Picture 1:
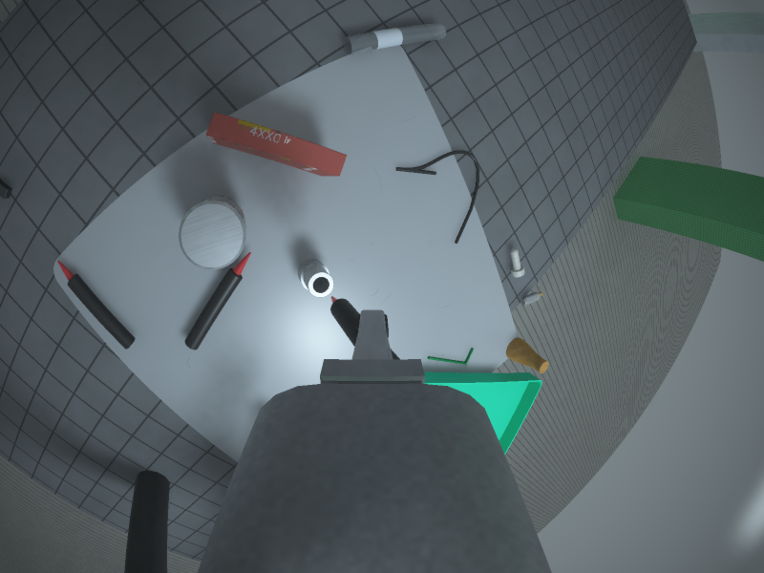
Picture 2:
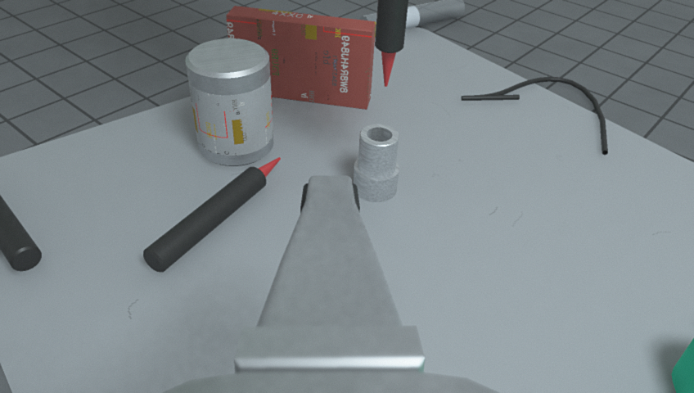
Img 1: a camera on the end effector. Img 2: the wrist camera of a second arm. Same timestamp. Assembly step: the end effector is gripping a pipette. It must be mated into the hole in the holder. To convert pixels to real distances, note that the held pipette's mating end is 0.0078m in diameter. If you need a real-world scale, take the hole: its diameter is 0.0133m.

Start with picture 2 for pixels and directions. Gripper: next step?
It's lined up and straight, so slide it straight in.
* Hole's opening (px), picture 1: (321, 285)
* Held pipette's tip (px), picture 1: (332, 297)
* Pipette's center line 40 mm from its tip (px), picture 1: (349, 320)
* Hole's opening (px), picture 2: (379, 134)
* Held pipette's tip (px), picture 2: (385, 85)
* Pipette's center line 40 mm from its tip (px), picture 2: (392, 6)
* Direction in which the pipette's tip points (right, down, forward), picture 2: [-0.03, 0.77, 0.64]
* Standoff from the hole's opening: 0.028 m
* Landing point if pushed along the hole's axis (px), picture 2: (381, 134)
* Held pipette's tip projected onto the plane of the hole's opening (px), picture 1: (322, 284)
